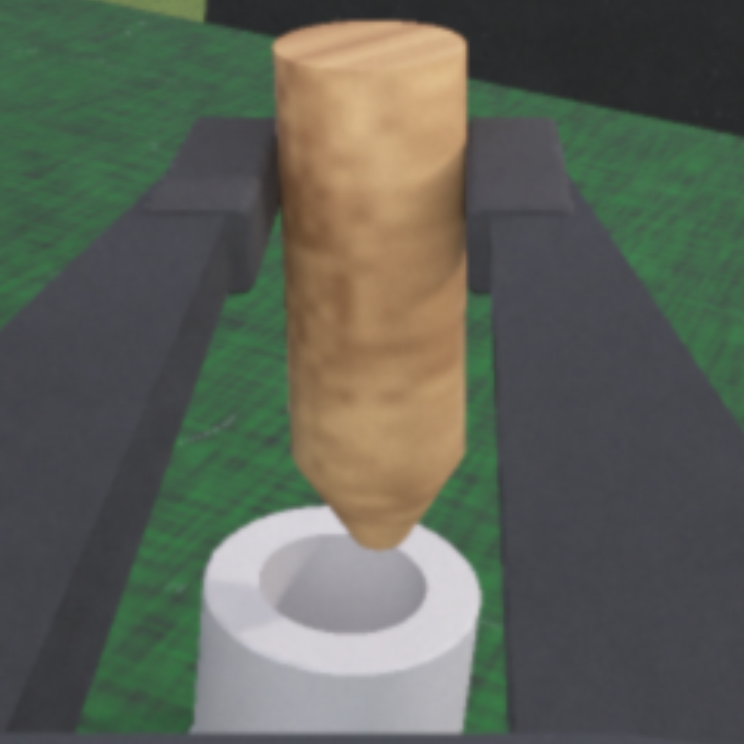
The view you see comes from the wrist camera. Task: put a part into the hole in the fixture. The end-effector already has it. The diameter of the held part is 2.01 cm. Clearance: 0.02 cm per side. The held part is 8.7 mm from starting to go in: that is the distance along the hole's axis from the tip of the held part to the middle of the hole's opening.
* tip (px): (380, 535)
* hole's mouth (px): (343, 581)
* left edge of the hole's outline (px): (259, 573)
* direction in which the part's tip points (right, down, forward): [0.00, 0.94, 0.34]
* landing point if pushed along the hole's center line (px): (373, 596)
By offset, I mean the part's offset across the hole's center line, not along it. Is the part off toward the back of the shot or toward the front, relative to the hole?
Toward the front
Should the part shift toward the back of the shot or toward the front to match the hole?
Toward the back
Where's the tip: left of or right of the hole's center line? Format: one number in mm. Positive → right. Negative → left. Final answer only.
4
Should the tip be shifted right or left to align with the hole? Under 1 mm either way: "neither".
left
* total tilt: 7 deg
